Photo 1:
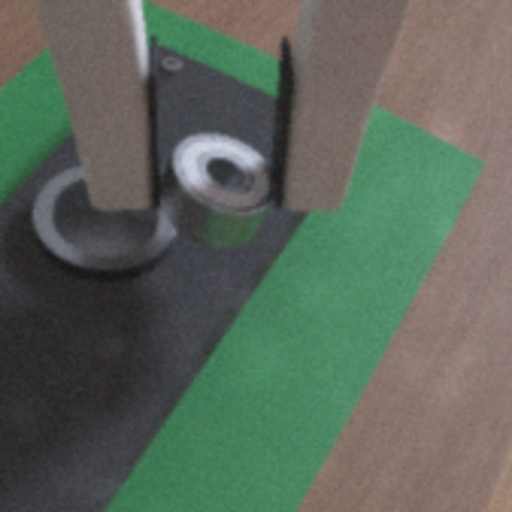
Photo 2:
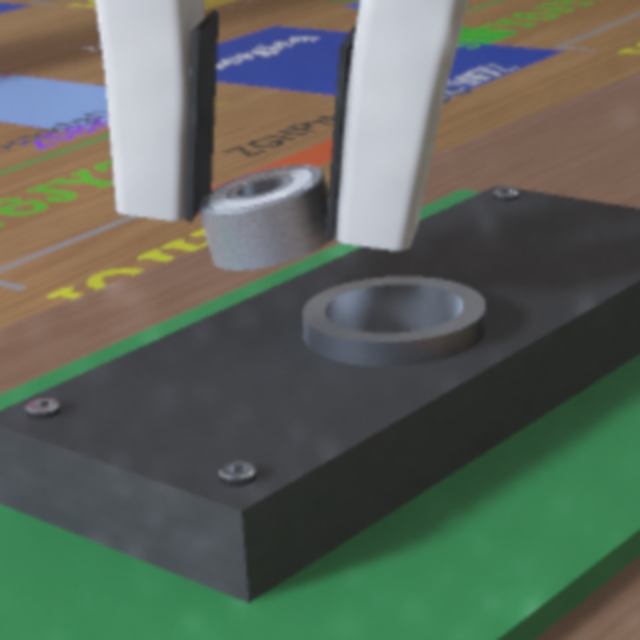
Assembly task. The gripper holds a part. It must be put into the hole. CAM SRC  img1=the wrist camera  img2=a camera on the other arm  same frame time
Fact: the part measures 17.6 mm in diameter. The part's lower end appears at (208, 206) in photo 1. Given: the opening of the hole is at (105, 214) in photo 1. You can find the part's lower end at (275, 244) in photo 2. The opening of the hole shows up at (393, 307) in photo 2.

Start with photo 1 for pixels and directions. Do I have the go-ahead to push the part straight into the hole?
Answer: No. Tilt the part's top 10 degrees left and 3 degrees toward the camera, pivoting on its bottom. Shift the part 16.6 mm left and 1.7 mm away from the camera. Then slide it straight in.
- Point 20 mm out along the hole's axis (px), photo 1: (115, 129)
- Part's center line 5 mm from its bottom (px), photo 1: (218, 185)
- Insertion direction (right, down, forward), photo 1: [-0.14, 0.45, 0.88]
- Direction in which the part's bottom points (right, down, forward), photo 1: [-0.31, 0.46, 0.83]
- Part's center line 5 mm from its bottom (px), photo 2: (266, 210)
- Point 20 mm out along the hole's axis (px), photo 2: (386, 163)
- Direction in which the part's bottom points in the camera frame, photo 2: [0.25, 0.91, 0.32]
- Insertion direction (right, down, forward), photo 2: [0.08, 0.94, 0.34]
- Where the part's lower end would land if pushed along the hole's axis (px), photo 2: (279, 297)
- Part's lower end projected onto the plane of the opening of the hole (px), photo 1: (201, 237)
